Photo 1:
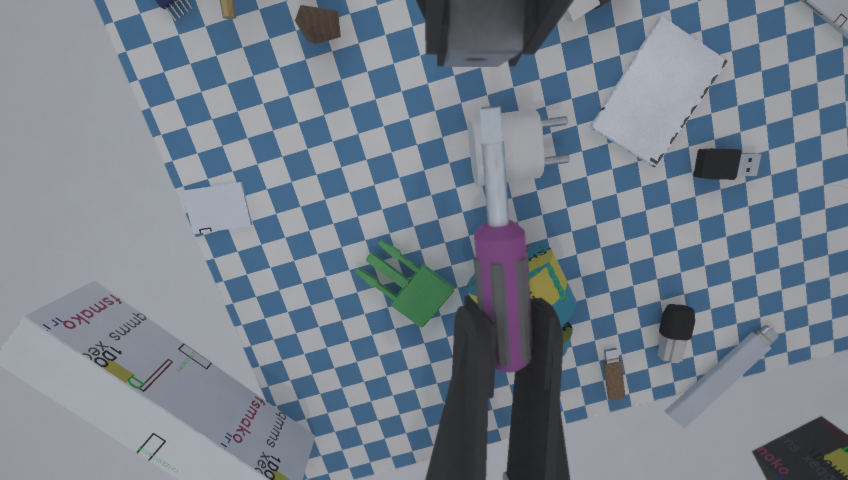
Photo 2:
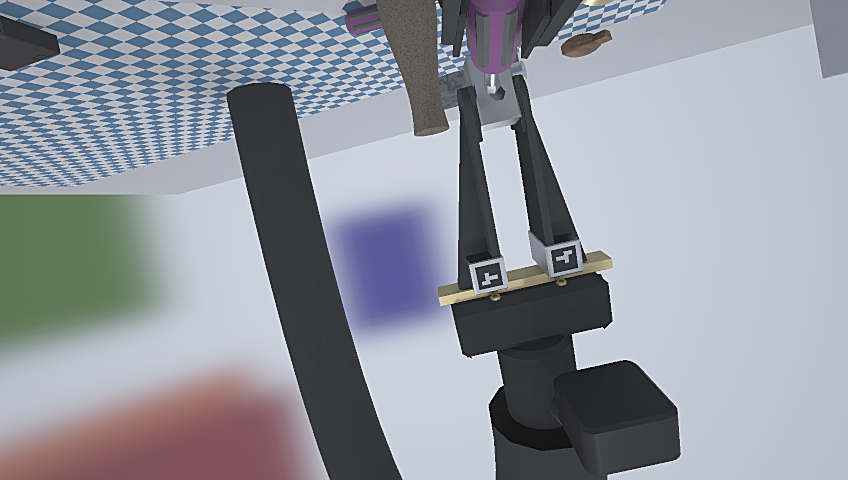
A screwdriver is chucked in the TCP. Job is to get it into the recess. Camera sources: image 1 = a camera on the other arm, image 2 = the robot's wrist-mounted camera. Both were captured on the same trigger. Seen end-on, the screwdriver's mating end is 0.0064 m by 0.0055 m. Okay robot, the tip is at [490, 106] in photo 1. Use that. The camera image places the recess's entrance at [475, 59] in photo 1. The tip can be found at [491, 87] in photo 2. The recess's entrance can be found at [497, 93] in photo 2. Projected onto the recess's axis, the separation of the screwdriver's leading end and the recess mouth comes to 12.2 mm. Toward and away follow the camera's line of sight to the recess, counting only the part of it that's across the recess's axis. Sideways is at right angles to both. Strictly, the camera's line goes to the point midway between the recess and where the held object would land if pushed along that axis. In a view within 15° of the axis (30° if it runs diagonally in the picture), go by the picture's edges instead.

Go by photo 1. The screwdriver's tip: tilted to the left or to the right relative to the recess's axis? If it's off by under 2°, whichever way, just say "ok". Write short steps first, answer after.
Tip at [490, 106]
50 mm back along its center line: [501, 272]
If it were straight, that would be at [483, 276]
The difference has a component of 18.5 px to the right
At about 3.28 px/mm, that's 18.5 / 3.28 = 5.6 mm
Its rear end leans asin(5.6 / 50) = 6° that way, so its tip points to the left
Answer: Left

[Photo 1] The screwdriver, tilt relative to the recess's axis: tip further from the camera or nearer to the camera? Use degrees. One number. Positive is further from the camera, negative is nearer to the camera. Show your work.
If it were straight, the screwdriver would be seen about 89° from end-on
It's seen about 93° from end-on
Its rear end leans 93 - 89 = 4° further from the camera, so its tip points nearer to the camera
Answer: -4

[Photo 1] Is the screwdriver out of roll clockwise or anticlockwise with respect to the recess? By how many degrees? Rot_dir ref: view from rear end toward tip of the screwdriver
18° clockwise
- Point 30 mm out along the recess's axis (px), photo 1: [472, 170]
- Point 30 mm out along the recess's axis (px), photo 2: [510, 70]
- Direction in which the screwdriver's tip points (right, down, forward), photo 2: [0.14, -0.01, 0.99]
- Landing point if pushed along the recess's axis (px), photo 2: [487, 95]
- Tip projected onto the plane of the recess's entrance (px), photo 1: [491, 59]
